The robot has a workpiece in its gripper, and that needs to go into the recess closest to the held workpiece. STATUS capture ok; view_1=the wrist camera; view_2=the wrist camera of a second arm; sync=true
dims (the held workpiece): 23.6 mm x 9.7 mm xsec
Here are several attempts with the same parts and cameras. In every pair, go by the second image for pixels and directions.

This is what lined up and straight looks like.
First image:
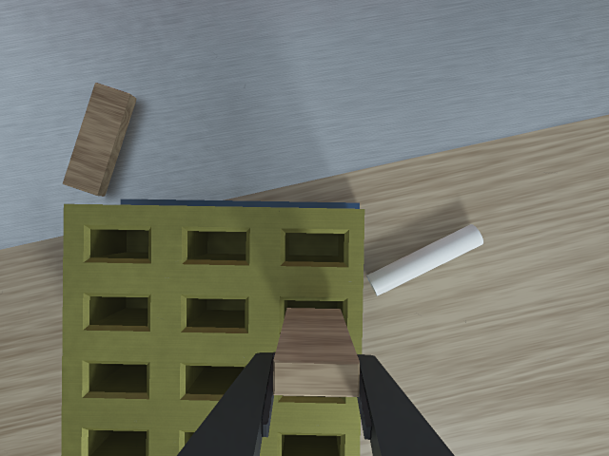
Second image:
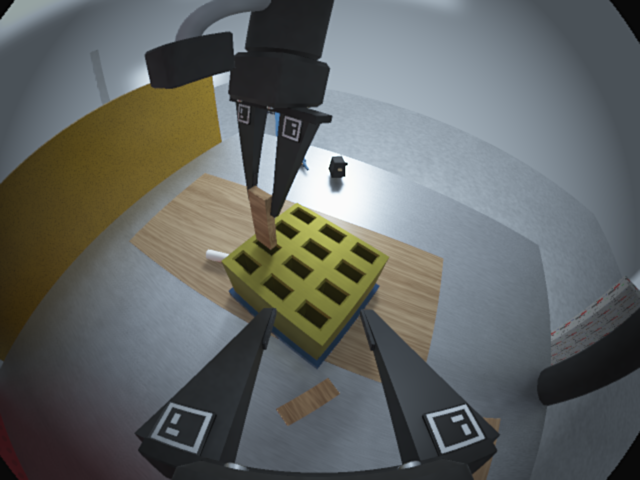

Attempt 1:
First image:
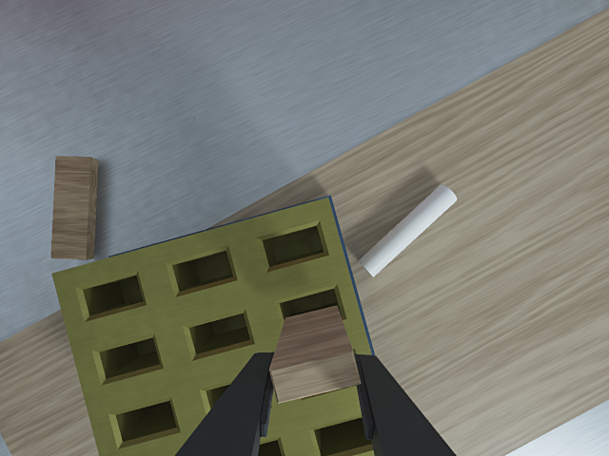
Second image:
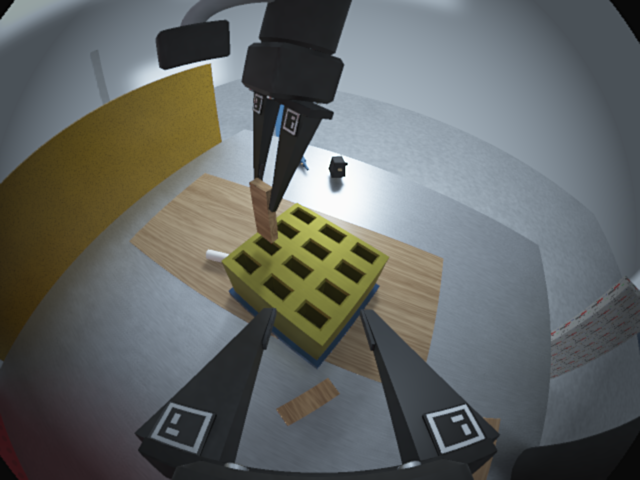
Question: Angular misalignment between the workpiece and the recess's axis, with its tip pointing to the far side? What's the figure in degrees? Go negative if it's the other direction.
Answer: 0
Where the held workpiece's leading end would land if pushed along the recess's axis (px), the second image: (268, 242)
